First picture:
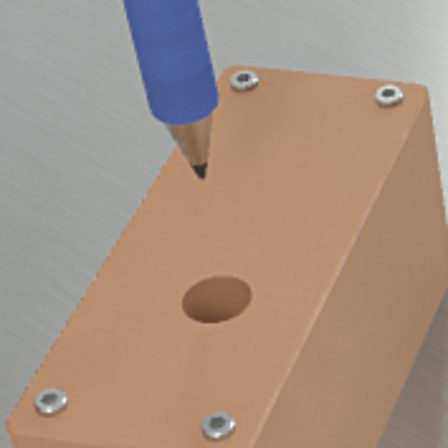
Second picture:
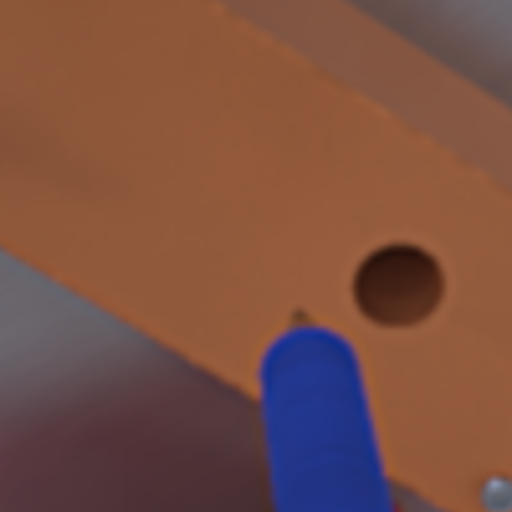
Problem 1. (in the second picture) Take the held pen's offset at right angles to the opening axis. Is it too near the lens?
Yes
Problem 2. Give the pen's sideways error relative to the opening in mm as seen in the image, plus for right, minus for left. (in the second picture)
-10.8 mm
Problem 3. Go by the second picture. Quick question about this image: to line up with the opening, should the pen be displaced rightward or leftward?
It should be displaced rightward.
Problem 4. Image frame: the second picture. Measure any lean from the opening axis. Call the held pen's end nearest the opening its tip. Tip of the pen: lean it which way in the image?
Right
